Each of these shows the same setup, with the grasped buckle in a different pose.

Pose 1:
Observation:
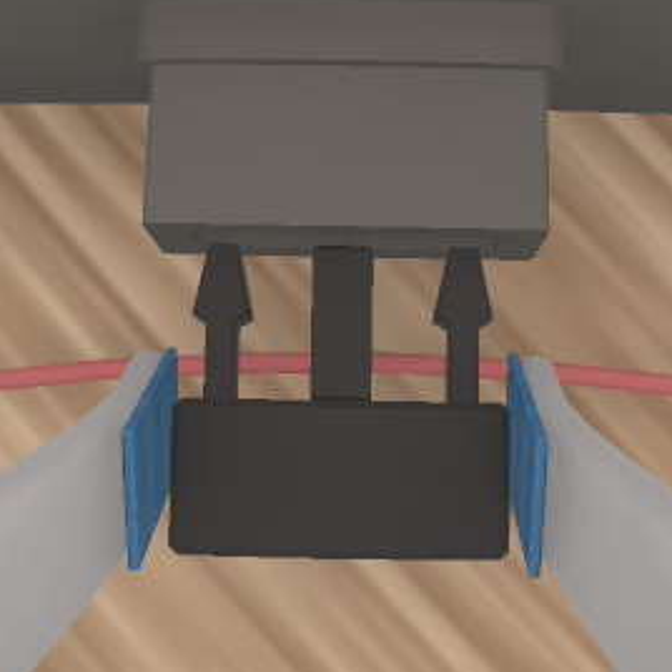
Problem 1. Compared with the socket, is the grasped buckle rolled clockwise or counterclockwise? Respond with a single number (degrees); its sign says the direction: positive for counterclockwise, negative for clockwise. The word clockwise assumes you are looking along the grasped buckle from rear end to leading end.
0
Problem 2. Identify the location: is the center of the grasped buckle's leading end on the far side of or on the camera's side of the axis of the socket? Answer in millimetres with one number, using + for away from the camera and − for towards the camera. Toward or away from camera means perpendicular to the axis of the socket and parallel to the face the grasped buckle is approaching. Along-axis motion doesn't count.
-0.3
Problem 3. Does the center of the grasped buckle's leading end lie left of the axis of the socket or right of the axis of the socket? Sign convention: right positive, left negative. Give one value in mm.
-0.3
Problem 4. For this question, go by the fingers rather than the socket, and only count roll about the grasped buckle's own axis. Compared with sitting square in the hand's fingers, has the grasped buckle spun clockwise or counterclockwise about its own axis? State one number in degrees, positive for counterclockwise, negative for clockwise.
0
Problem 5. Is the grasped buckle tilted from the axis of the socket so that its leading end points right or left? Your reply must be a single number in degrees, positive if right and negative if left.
0
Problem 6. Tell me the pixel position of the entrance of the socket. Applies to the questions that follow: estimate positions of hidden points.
(346, 242)
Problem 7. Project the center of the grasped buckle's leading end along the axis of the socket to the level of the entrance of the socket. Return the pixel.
(344, 241)
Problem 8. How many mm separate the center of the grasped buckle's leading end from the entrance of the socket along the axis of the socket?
1.2 mm

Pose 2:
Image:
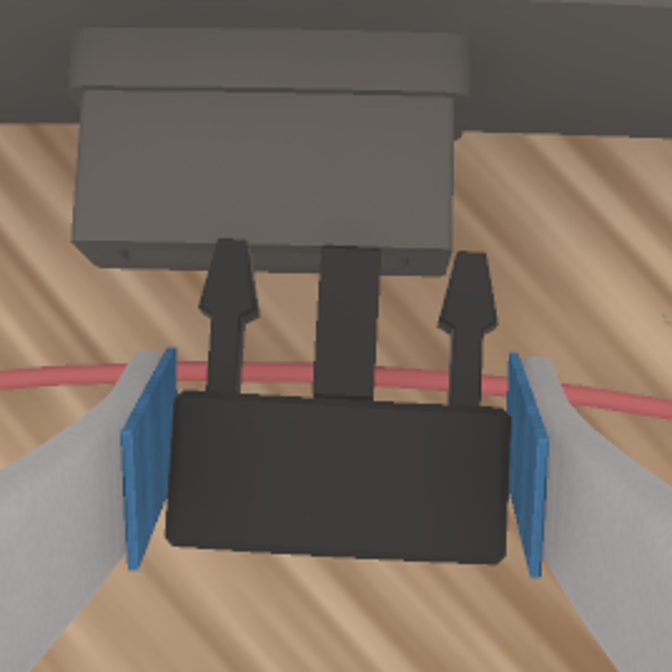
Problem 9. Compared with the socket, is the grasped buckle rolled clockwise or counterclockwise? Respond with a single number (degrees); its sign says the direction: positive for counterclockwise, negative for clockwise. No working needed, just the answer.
0
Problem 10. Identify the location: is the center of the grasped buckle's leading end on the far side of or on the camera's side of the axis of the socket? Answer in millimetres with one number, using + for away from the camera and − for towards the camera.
-10.4
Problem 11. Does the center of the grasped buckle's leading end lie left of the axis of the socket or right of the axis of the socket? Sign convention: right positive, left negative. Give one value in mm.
11.1
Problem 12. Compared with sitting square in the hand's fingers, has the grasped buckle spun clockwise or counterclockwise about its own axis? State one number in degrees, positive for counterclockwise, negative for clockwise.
0
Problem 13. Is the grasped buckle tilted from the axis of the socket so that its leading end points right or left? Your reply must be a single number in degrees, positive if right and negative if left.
2
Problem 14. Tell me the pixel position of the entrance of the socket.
(264, 259)
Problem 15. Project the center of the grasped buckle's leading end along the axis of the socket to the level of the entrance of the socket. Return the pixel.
(352, 246)
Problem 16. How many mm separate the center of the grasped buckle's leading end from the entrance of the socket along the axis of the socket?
0.7 mm

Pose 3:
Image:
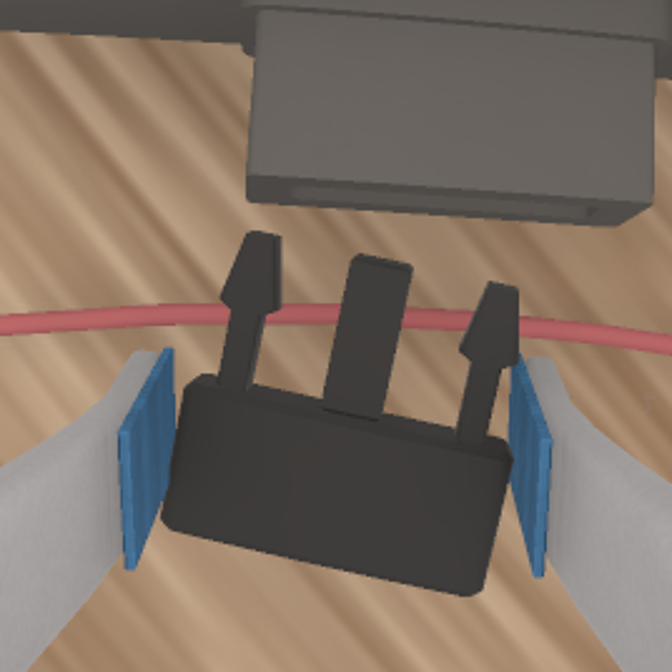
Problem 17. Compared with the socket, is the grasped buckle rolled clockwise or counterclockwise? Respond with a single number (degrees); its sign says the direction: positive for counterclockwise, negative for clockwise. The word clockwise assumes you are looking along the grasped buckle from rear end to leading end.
7
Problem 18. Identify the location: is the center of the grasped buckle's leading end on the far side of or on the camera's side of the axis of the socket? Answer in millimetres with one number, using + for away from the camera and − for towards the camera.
-2.9
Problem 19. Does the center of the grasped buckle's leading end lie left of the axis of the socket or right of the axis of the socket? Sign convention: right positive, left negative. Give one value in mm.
-6.9
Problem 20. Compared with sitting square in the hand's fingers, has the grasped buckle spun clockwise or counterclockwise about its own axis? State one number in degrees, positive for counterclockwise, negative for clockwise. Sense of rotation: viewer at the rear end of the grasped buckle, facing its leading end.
4
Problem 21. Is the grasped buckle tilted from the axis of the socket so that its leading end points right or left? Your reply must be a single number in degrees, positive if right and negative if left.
9
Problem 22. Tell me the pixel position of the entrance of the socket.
(443, 202)
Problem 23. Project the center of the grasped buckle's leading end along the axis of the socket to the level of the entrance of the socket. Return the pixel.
(387, 195)
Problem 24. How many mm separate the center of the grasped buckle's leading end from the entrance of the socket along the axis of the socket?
7.9 mm

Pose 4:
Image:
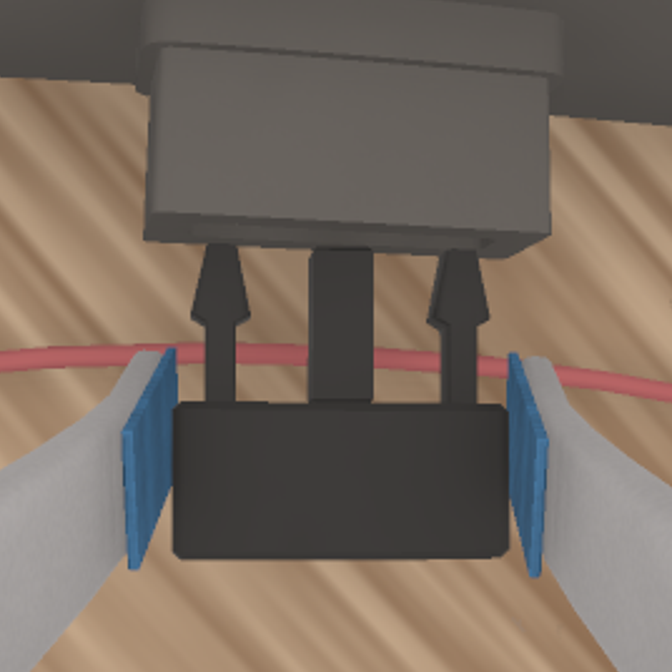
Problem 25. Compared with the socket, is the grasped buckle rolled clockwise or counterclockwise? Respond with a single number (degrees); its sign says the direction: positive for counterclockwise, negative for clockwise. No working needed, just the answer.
5
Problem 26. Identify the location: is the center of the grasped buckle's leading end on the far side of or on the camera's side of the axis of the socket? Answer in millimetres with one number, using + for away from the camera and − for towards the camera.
-0.3
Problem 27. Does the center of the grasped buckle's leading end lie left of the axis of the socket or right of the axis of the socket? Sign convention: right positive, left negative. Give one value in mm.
-0.3
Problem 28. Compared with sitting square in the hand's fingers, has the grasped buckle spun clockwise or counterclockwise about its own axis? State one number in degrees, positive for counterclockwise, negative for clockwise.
-8
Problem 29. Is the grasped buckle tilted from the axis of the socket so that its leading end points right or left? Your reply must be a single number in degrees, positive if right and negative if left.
-1
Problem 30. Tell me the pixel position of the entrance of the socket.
(343, 237)
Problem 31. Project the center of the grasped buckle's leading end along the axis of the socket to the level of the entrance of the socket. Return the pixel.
(340, 236)
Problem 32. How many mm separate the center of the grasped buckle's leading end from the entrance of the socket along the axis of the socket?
1.8 mm

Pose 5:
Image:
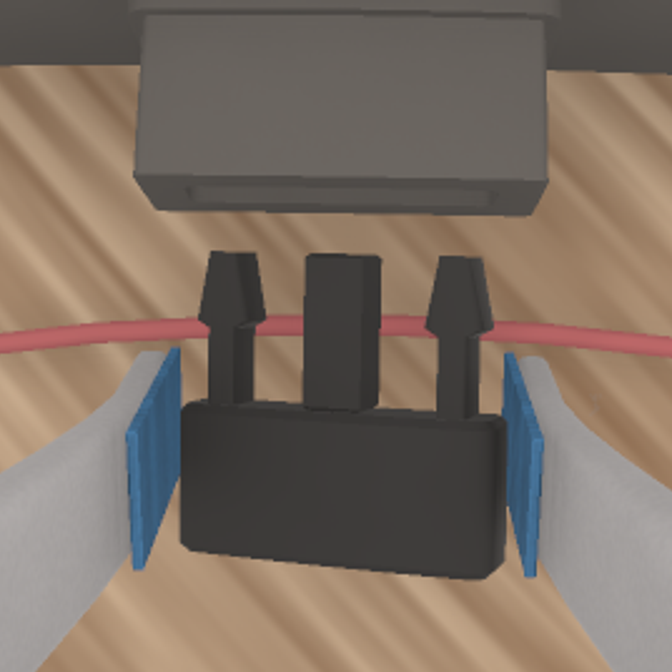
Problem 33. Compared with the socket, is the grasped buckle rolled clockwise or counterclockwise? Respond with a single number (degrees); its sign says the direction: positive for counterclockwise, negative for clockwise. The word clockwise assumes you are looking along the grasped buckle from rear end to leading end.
19
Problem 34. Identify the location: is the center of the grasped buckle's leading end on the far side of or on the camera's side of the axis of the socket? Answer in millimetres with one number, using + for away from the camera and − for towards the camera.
0.2
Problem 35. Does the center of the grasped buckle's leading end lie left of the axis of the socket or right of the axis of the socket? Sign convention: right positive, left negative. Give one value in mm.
0.4
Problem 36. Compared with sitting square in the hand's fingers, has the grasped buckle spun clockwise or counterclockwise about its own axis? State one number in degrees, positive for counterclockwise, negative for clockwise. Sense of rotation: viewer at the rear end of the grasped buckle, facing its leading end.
19
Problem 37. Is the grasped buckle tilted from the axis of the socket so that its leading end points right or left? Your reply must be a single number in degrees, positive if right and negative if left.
0
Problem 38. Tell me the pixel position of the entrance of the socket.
(341, 196)
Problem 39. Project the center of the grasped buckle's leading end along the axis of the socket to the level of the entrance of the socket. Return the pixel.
(345, 196)
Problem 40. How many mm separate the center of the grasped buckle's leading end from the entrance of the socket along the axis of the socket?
7.1 mm

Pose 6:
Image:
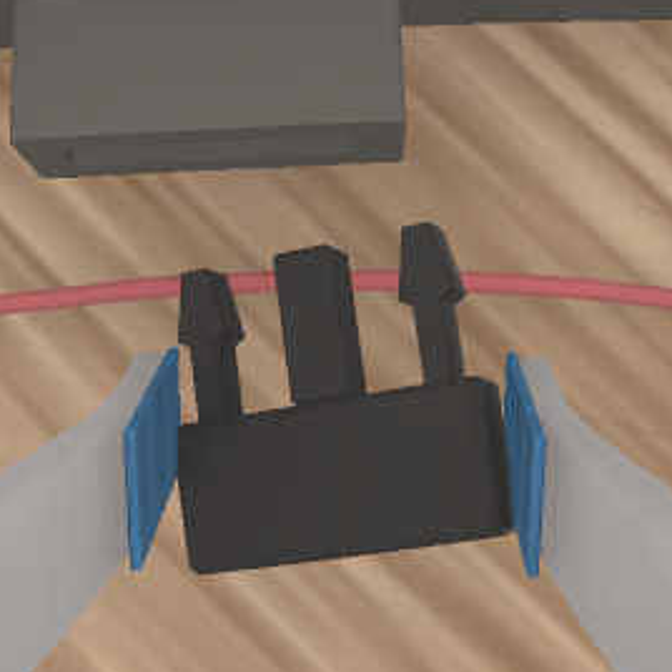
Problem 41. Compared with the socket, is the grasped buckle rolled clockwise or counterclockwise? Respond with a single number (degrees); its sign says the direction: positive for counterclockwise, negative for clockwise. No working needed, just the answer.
19
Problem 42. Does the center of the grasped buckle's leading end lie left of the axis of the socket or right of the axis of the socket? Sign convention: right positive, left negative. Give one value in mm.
11.8
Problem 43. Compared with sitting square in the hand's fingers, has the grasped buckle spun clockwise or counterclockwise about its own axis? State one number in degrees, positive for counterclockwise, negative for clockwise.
19
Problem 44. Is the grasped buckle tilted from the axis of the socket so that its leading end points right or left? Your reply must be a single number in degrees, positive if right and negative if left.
-5
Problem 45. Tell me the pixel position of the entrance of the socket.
(212, 150)
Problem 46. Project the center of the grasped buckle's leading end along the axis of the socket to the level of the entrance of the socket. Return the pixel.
(306, 147)
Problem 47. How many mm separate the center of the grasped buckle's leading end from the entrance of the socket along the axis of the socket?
13.5 mm
